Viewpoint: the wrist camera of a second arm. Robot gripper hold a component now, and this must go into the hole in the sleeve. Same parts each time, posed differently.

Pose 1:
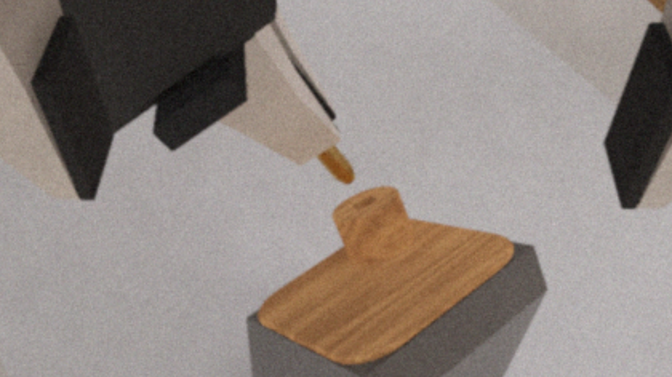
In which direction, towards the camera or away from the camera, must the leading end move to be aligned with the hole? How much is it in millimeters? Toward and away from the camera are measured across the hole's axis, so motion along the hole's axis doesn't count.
Away, 11 mm
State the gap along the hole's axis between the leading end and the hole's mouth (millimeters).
12 mm

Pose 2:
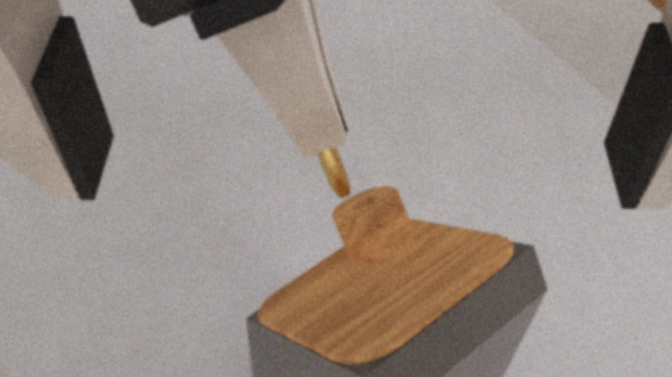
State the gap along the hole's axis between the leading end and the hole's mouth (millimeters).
4 mm

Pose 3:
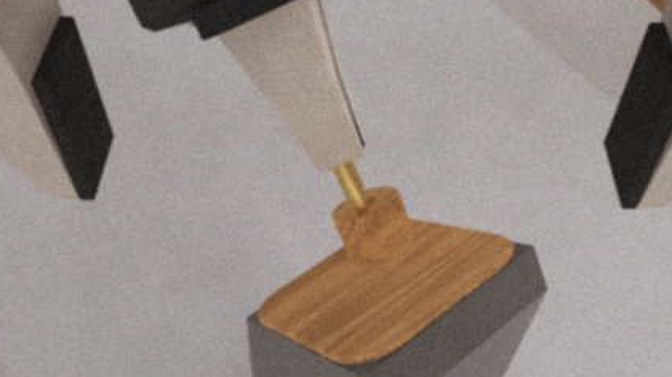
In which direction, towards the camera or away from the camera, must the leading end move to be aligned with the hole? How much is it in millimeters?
Away, 12 mm
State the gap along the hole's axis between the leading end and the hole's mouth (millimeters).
2 mm

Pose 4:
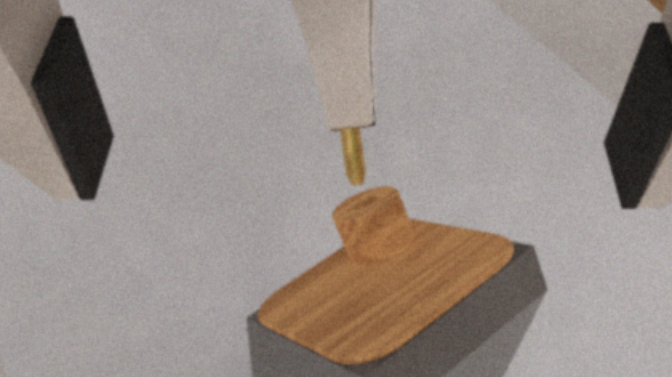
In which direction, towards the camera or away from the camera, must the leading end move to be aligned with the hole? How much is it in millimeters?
Towards, 2 mm
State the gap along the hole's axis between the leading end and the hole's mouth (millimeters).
5 mm

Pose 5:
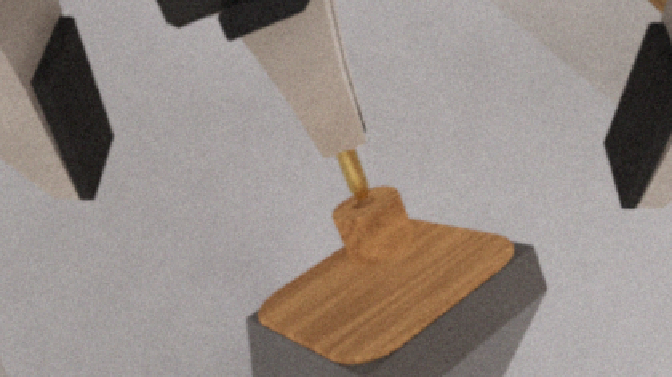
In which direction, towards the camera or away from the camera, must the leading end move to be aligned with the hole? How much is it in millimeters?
Away, 2 mm
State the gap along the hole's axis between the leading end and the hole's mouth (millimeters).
2 mm

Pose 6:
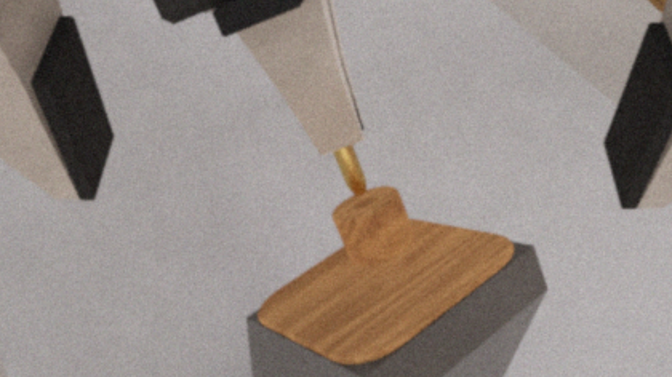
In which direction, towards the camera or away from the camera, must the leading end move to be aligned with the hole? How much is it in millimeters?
0 mm
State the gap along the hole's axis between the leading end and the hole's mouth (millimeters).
3 mm

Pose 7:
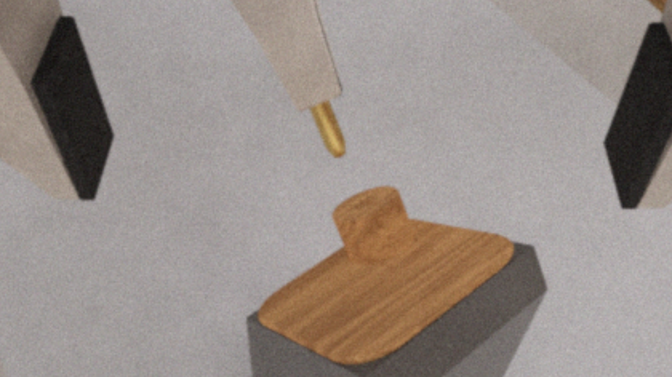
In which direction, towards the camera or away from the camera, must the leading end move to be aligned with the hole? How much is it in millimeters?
0 mm
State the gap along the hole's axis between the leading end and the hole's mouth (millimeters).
17 mm

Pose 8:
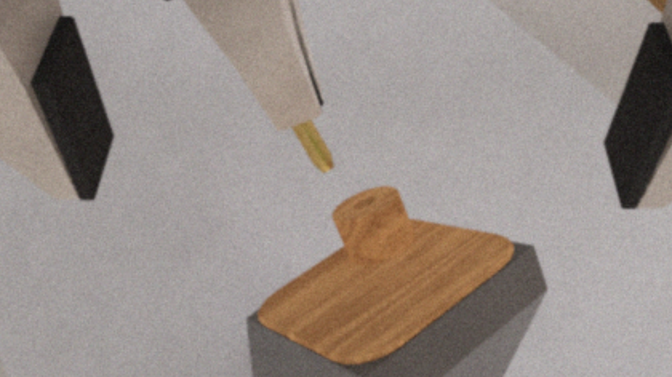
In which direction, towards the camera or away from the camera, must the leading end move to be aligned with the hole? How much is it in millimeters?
Away, 4 mm
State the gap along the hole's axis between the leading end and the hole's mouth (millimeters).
15 mm
